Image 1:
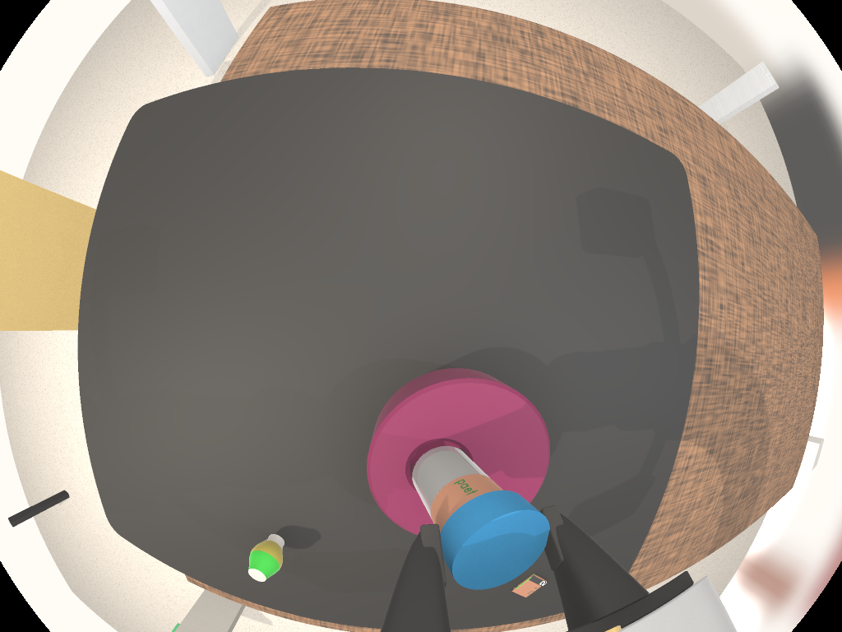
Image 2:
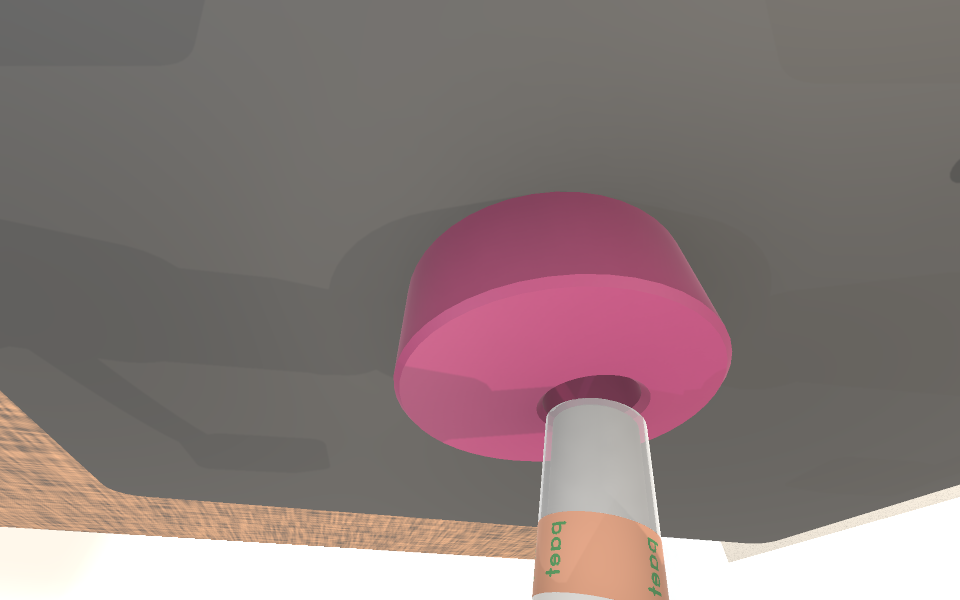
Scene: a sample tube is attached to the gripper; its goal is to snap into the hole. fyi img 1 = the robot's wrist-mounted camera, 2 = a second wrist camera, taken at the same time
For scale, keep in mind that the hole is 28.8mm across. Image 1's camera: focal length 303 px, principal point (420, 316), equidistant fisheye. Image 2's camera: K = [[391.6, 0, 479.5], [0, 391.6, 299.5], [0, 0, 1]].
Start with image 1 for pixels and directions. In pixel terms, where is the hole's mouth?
(440, 469)

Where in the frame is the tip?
(441, 471)

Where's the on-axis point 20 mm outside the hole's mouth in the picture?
(445, 490)

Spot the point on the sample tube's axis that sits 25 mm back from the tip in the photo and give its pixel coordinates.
(461, 499)

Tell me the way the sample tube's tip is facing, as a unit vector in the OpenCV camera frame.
[-0.26, 0.02, 0.97]

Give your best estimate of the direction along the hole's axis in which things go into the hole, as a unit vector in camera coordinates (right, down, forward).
[-0.06, 0.02, 1.00]

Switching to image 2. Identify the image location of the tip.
(594, 422)

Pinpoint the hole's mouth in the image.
(592, 405)

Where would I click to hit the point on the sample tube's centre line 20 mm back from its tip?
(596, 494)

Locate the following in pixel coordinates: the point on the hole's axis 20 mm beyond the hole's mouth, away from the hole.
(608, 476)

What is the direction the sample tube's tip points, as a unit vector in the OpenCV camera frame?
[0.19, -0.67, 0.72]

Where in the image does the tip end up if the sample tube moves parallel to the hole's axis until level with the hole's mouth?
(591, 407)

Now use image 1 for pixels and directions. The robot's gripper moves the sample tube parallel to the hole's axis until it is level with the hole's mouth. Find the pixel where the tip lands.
(439, 467)

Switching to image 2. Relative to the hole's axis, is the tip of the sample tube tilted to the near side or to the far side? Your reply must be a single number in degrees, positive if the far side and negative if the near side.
6

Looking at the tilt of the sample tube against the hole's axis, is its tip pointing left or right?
Right

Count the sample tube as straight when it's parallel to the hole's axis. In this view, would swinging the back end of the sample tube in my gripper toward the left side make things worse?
Yes
